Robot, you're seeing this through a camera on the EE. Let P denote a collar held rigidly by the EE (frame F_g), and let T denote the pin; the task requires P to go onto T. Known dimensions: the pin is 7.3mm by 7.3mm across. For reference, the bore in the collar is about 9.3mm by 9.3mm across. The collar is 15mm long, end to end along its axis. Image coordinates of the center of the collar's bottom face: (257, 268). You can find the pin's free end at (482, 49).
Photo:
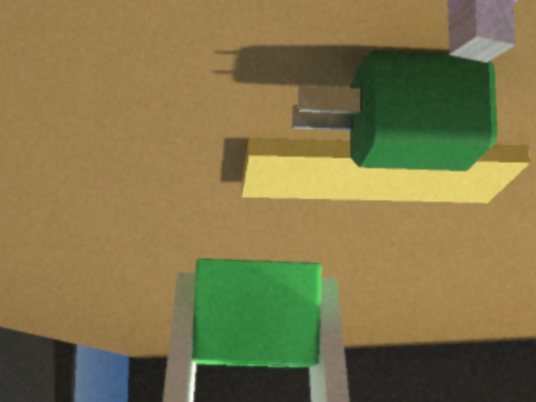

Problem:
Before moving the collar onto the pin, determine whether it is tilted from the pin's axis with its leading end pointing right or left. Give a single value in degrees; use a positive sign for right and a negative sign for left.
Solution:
2
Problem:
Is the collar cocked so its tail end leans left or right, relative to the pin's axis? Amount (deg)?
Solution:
left, 2°
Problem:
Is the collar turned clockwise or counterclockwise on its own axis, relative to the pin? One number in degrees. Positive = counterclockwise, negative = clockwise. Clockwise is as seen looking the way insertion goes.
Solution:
22
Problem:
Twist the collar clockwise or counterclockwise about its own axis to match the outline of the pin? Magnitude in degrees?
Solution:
clockwise, 22°
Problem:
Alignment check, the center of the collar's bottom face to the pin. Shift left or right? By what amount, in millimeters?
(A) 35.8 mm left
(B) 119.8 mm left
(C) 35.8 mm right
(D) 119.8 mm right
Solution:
C
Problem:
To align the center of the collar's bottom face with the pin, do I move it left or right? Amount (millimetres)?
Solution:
right, 35.8 mm
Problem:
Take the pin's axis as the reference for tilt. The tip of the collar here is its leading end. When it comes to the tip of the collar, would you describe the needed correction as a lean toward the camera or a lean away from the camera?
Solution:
Away
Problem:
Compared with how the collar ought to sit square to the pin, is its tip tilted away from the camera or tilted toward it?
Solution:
Toward it
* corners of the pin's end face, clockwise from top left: (449, 54), (476, 36), (515, 45), (486, 62)
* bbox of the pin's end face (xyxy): [449, 36, 515, 62]
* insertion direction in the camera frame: [0.01, -0.98, 0.19]
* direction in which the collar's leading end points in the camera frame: [0.03, -0.99, 0.11]
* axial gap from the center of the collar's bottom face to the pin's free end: 34.6 mm
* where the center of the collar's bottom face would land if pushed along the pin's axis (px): (258, 62)
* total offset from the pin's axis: 35.8 mm
